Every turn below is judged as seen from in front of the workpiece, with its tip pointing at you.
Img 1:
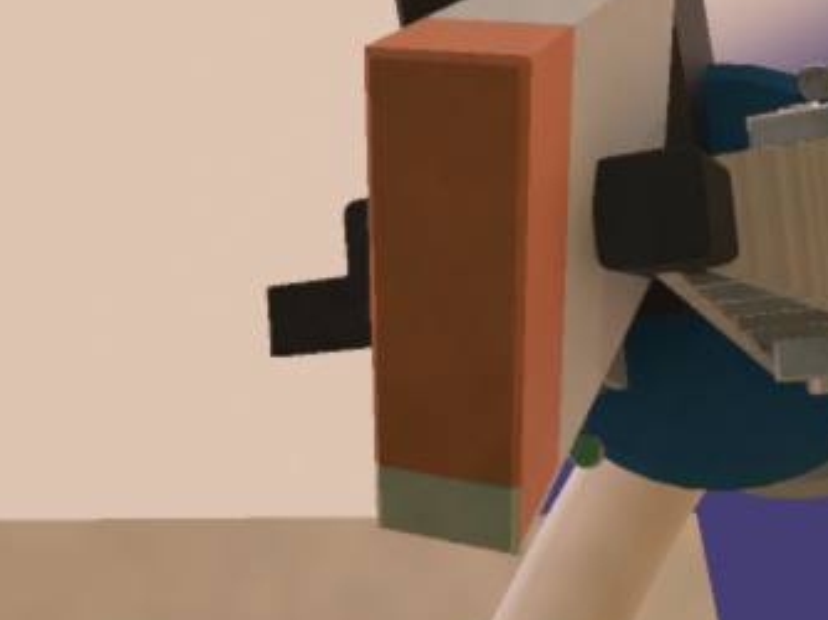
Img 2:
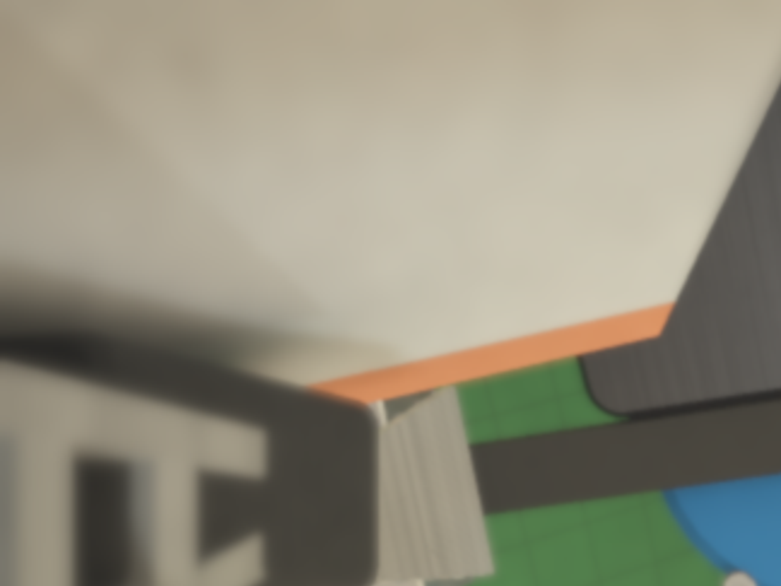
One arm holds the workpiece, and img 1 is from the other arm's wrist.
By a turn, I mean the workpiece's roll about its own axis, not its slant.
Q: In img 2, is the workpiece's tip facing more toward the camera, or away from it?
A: Away
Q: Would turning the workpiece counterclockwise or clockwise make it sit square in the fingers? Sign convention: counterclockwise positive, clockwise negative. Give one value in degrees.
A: +15.1
